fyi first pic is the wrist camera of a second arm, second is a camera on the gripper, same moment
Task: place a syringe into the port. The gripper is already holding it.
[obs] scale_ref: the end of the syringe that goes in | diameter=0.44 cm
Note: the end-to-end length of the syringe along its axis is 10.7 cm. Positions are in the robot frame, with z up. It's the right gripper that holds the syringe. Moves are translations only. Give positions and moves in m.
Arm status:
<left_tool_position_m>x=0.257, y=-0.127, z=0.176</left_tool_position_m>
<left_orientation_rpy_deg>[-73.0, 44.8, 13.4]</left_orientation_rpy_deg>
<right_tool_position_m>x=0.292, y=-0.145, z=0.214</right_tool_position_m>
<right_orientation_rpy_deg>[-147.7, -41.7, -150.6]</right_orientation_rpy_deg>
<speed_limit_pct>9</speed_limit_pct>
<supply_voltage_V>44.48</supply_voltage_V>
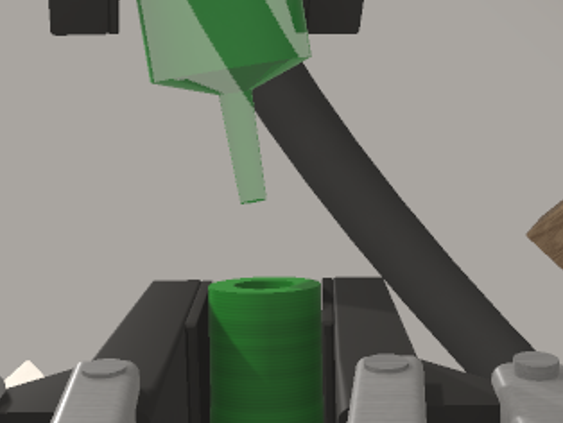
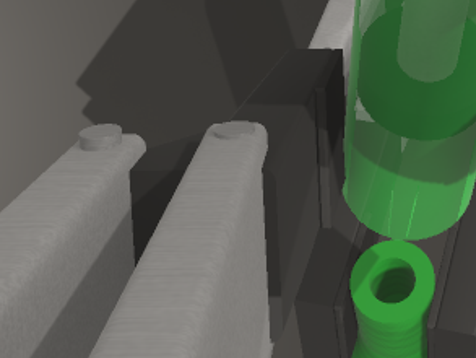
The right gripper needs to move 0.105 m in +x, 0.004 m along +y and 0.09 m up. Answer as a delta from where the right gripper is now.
x=0.105, y=0.004, z=0.090
